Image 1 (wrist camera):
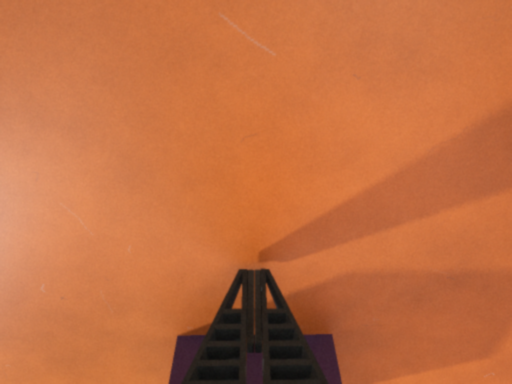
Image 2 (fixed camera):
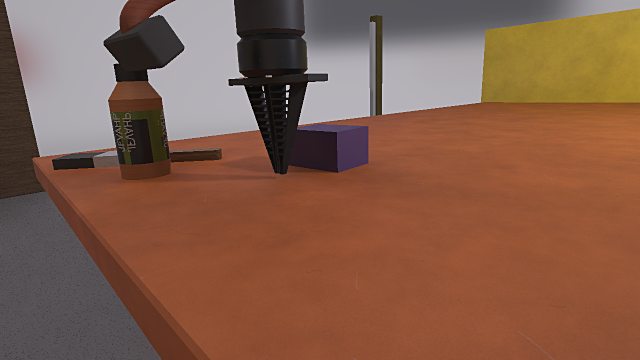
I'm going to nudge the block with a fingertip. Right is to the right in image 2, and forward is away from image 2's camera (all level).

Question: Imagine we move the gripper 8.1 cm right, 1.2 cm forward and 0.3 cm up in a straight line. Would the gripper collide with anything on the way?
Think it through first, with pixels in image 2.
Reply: Path of the gripper's tip: (280, 173) to (366, 164)
Height above the table: 0.4 cm to 0.7 cm
After 5.0 cm, a finger hits the block at (333, 131).
Answer: Yes
